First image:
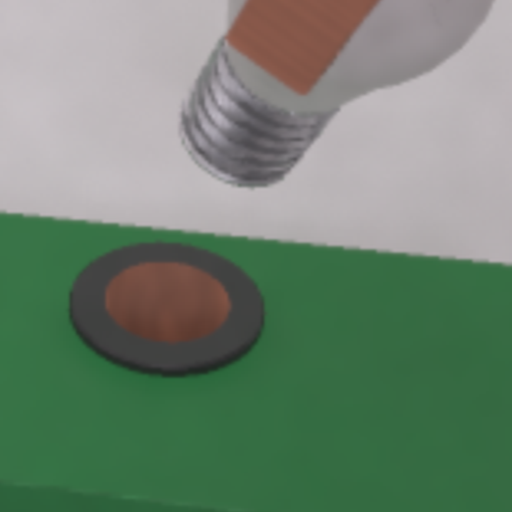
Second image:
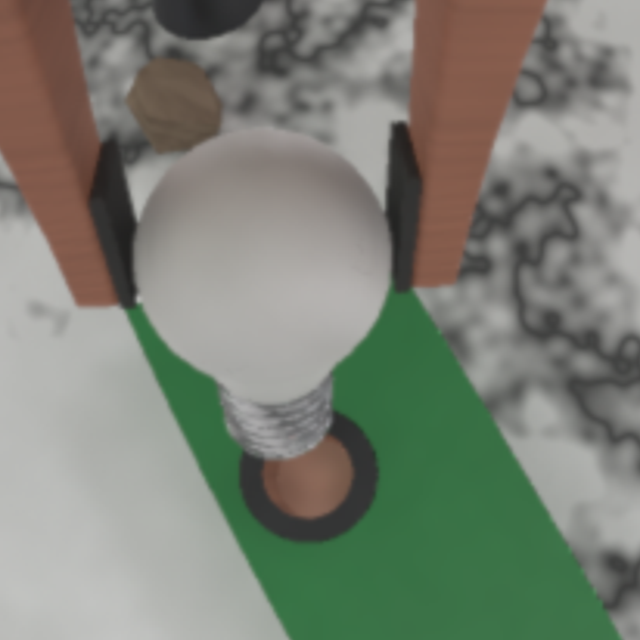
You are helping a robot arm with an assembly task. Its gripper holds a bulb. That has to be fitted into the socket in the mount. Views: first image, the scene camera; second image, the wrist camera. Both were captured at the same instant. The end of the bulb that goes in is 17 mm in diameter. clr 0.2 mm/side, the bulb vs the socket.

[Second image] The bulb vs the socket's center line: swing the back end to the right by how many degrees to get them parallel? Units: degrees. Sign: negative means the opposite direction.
-5
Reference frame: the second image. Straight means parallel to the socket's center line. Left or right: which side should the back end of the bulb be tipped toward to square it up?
Left
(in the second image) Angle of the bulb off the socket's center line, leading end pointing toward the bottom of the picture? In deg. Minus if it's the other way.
23
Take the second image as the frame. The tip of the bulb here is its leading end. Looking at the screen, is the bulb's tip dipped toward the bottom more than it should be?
Yes
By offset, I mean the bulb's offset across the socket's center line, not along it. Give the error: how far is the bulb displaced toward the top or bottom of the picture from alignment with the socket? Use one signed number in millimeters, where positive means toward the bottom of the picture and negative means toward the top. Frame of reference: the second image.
-7.1 mm
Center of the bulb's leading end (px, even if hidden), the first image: (236, 136)
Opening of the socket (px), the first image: (167, 301)
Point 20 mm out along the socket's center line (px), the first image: (179, 188)
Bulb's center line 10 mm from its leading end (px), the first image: (268, 90)
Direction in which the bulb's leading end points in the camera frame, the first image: [-0.23, 0.45, 0.86]
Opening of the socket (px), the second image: (307, 473)
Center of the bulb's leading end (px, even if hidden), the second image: (278, 415)
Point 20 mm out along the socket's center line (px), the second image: (292, 465)
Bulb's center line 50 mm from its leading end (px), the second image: (254, 167)
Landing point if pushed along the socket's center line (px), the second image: (304, 437)
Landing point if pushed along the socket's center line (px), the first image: (212, 319)
